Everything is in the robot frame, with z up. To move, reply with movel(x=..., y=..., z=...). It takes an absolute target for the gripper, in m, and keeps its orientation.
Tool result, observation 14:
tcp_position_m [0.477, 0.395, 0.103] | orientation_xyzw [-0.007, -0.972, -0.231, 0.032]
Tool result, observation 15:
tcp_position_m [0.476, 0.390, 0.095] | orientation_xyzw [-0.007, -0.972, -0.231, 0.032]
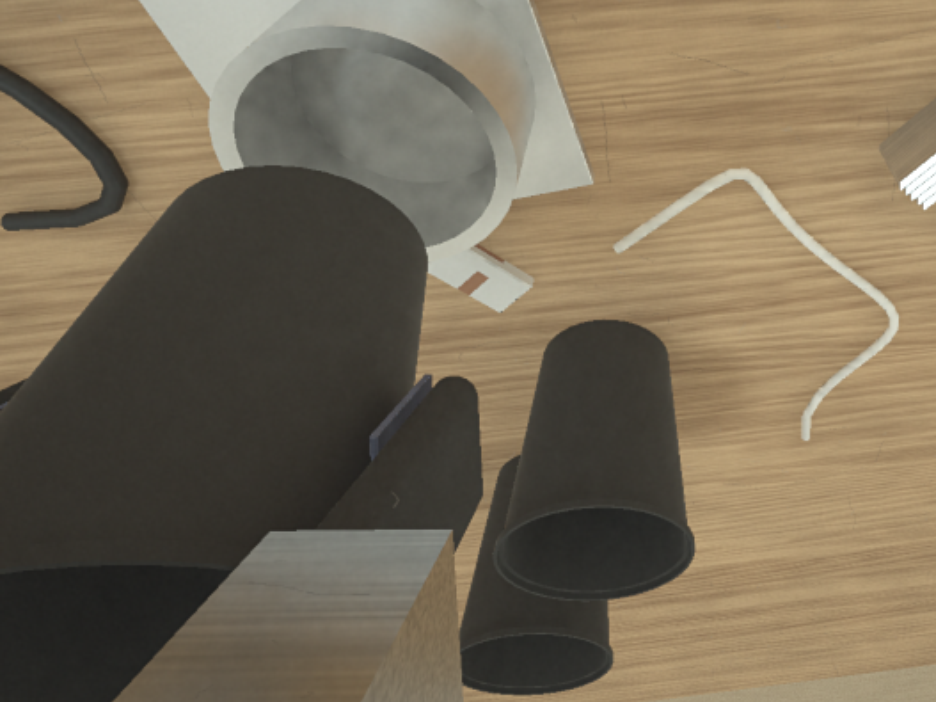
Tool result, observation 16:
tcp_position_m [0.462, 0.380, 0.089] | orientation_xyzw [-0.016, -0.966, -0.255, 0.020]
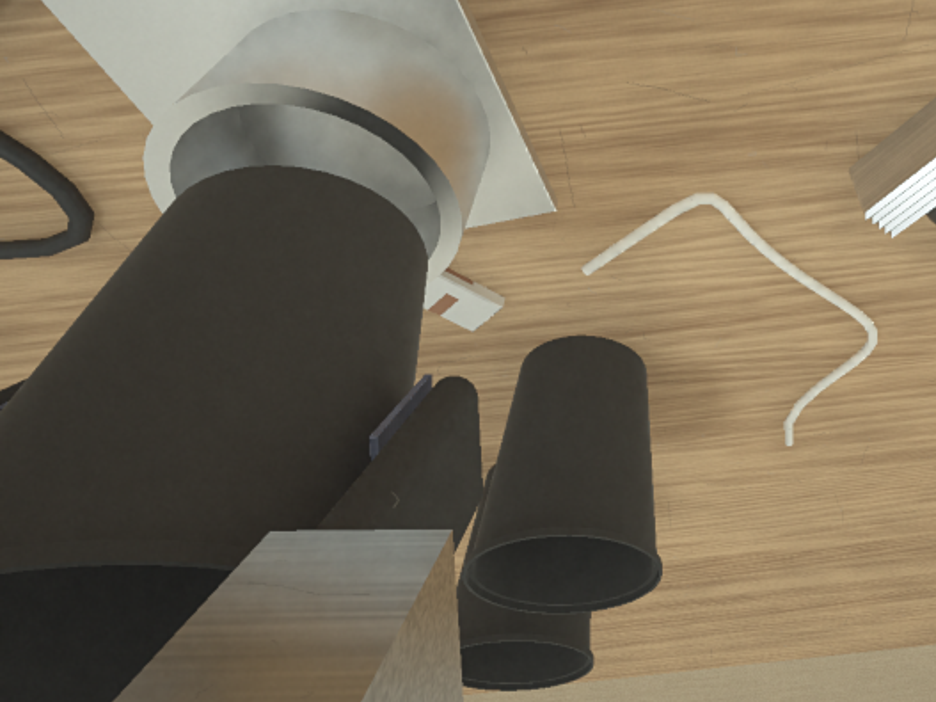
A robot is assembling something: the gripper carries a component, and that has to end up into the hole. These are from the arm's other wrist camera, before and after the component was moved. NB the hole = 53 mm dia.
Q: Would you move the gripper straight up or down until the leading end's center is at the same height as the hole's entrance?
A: movel(x=0.462, y=0.380, z=0.076)
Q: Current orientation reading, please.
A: [-0.016, -0.966, -0.255, 0.020]
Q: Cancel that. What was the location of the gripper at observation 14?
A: [0.477, 0.395, 0.103]
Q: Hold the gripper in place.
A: movel(x=0.462, y=0.380, z=0.089)
